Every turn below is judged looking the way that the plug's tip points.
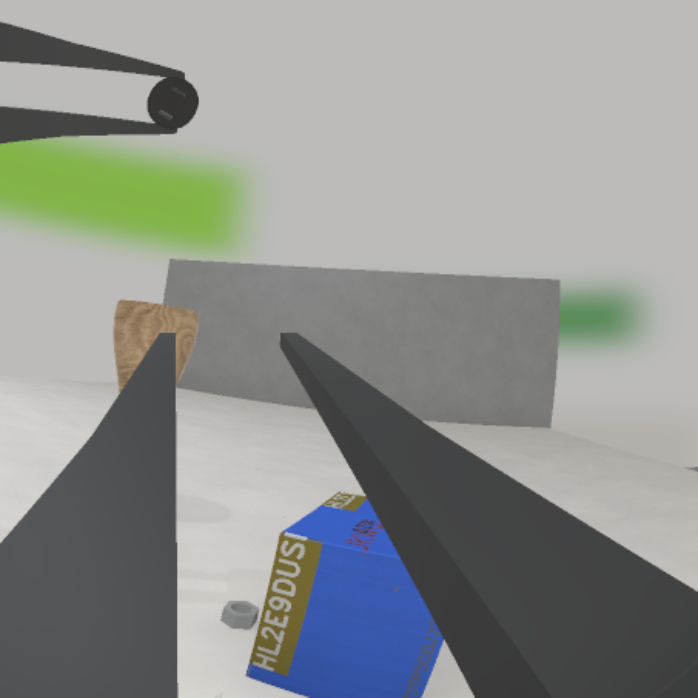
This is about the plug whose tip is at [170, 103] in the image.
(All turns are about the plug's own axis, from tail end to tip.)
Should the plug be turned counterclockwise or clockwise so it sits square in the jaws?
clockwise
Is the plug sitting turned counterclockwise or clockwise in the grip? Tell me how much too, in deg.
counterclockwise, 21°
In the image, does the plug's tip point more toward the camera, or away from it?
toward
